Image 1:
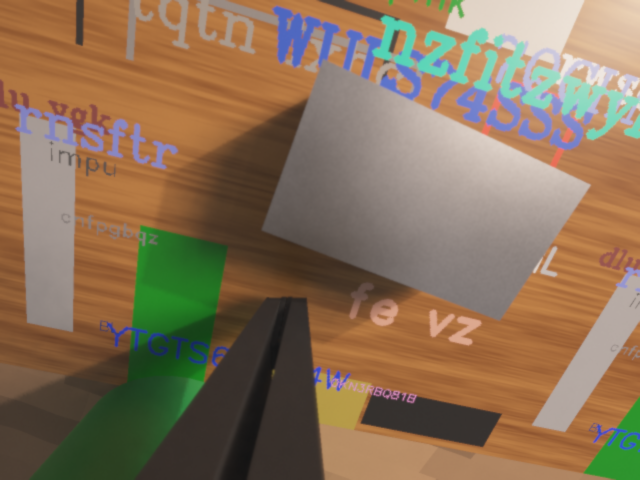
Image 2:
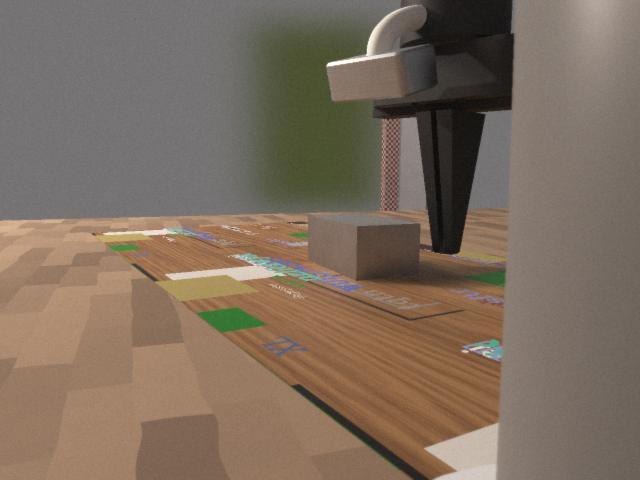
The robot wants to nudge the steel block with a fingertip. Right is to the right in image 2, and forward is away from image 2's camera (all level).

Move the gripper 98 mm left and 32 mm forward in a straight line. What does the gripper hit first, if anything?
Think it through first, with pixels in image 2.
Path of the gripper's tip: (446, 253) to (300, 245)
Height above the table: 9 mm to 9 mm
After 28 mm, a finger hits the steel block at (386, 217).
Answer: The steel block
